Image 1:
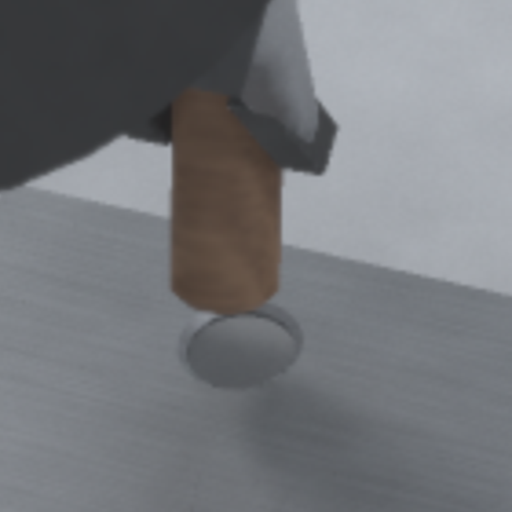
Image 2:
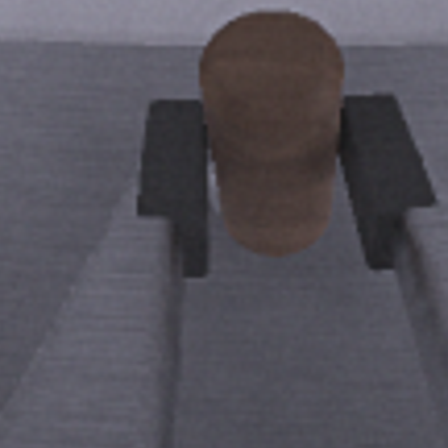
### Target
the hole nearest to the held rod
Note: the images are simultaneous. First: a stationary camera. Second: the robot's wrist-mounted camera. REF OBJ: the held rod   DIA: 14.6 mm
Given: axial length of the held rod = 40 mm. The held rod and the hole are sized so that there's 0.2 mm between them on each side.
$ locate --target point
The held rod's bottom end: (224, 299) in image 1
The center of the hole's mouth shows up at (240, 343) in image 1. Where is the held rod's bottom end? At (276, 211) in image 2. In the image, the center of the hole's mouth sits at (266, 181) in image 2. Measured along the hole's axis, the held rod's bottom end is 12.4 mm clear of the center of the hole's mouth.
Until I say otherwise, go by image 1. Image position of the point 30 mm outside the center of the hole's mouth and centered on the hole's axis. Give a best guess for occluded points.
(221, 178)

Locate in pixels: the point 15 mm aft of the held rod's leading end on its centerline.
(226, 192)

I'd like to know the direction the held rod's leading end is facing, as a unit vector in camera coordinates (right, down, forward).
[-0.04, 0.97, 0.24]

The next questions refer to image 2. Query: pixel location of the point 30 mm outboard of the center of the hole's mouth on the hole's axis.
(279, 179)

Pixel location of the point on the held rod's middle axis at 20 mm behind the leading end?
(274, 148)

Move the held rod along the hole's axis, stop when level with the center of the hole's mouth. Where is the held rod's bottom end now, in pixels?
(271, 209)

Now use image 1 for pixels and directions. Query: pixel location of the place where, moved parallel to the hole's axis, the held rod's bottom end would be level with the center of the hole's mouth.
(232, 365)

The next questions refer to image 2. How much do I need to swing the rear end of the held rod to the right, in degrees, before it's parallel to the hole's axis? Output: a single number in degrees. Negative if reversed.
4

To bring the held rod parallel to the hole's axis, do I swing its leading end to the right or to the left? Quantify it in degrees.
4° left

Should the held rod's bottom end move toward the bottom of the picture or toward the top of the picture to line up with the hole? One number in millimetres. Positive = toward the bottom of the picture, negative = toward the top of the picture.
-4

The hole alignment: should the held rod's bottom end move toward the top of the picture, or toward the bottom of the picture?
Up

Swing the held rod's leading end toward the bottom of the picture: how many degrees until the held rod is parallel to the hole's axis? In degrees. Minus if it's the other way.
-23

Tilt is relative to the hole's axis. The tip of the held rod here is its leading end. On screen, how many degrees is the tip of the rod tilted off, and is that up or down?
23°, down
